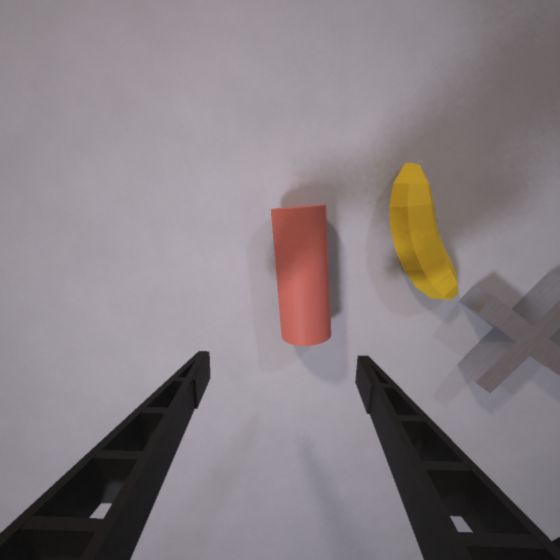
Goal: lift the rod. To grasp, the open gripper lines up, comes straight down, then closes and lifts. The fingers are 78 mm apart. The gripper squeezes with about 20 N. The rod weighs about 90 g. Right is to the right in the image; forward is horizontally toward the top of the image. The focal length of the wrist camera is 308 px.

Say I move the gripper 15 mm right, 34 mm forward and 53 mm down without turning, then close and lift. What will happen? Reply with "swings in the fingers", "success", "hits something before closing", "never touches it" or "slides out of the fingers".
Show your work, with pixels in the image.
Open fingertips: [248, 279] and [365, 282]
Their height above the table: 31 mm
Way in: clear.
The fingers overlap it by 6 mm from their tips.
They meet a corner or a slope.
That's too steep for friction to hold.
Answer: slides out of the fingers

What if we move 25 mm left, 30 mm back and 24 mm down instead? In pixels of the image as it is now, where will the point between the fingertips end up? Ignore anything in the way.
[243, 388]

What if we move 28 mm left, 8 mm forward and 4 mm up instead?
[229, 357]
